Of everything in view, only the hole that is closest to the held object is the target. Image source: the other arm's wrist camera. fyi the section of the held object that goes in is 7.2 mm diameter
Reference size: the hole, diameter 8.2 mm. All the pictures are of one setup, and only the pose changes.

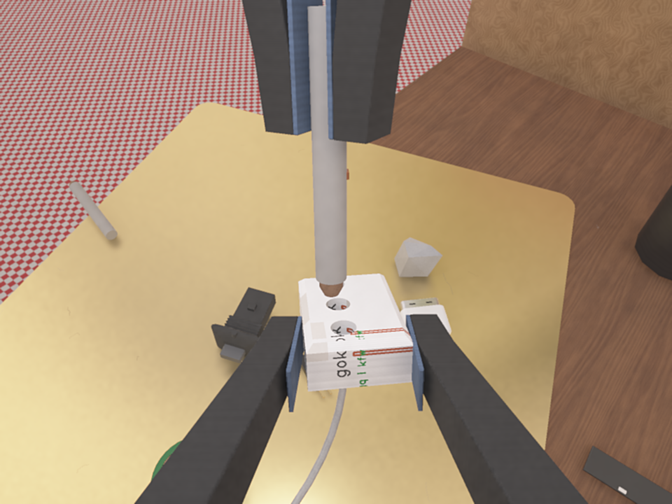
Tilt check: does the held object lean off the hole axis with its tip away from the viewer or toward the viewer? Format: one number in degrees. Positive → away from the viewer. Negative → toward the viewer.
-1
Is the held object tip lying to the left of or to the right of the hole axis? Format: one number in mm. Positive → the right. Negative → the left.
-3.5
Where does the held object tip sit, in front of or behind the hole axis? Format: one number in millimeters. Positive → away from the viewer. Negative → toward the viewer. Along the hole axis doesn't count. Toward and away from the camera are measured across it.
0.5
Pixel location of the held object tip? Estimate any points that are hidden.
[331, 293]
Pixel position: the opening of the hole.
[343, 327]

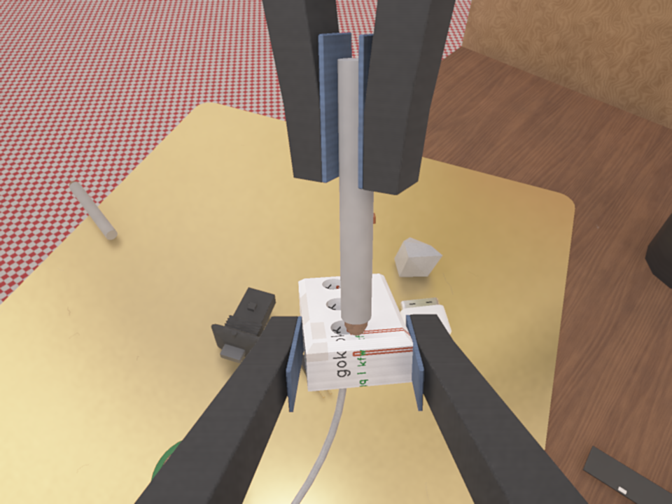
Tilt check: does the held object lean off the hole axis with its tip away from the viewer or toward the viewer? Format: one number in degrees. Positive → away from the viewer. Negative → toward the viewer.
0
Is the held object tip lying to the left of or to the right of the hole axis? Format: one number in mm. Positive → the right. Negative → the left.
3.8
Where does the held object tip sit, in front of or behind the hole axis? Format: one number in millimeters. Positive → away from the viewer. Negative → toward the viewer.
-2.4
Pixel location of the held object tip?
[356, 331]
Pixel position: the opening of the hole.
[343, 327]

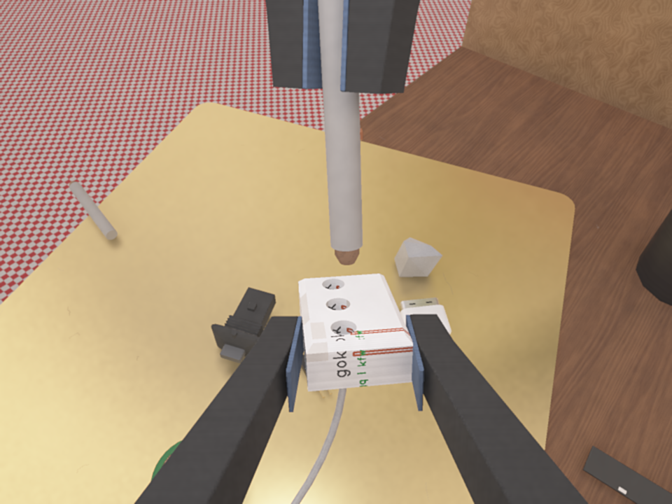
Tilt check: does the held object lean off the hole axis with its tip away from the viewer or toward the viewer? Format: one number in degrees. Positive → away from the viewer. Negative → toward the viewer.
-1
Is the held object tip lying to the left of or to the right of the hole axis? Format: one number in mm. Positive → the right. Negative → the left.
1.3
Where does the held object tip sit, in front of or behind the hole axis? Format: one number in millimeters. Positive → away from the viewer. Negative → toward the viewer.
0.4
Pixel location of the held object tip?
[347, 262]
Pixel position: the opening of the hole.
[343, 327]

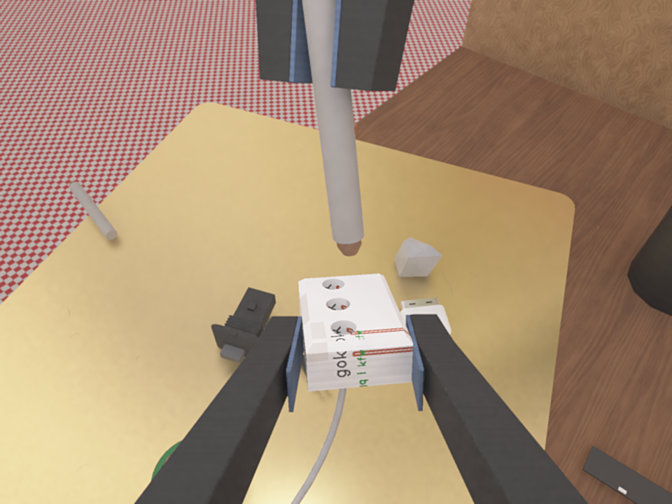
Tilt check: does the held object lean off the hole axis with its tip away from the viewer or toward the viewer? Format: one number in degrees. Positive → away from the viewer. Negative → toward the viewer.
5
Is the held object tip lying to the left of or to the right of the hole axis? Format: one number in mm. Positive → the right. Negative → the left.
2.1
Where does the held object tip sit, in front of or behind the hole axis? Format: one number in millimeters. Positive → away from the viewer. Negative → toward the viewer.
3.0
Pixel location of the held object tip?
[350, 252]
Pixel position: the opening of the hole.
[343, 327]

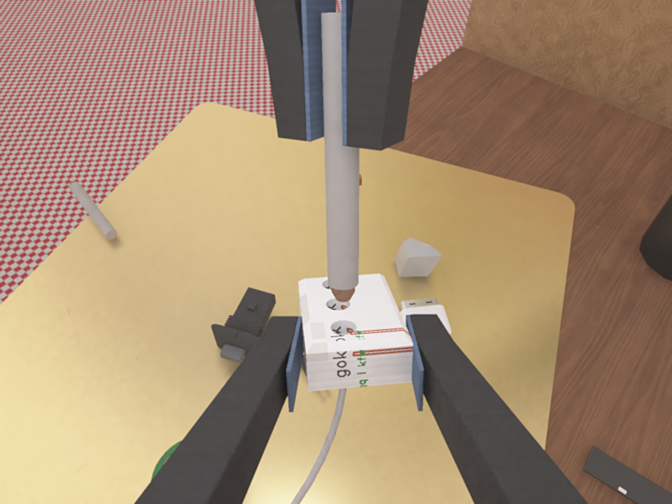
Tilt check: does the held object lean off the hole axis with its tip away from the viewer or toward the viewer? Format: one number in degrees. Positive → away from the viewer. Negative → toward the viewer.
0
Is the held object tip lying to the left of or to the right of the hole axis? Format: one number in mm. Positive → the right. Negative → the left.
0.0
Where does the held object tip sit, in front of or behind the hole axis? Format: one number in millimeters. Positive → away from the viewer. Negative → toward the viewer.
0.0
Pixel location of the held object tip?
[343, 298]
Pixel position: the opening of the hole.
[343, 327]

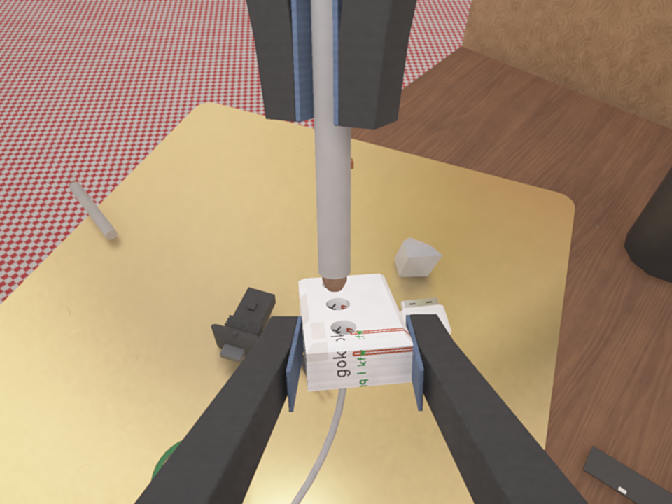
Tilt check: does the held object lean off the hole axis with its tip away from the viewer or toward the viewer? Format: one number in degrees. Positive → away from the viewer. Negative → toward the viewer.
0
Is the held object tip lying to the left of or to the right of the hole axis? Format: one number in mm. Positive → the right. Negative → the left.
-2.5
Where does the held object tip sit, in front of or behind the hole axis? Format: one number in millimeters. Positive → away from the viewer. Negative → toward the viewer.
-3.7
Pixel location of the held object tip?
[334, 288]
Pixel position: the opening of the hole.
[343, 327]

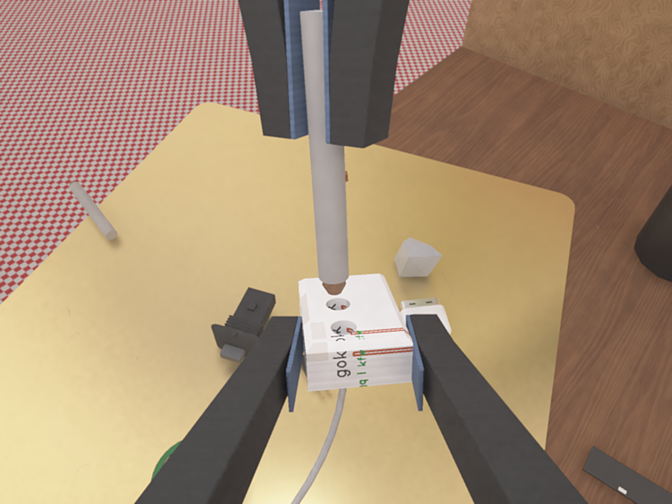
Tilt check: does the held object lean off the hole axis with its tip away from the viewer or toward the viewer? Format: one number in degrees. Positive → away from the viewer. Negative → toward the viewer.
3
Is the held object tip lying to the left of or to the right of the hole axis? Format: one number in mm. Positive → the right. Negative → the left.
-2.6
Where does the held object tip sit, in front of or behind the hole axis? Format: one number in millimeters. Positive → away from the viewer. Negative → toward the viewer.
3.2
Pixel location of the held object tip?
[334, 291]
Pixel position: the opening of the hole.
[343, 327]
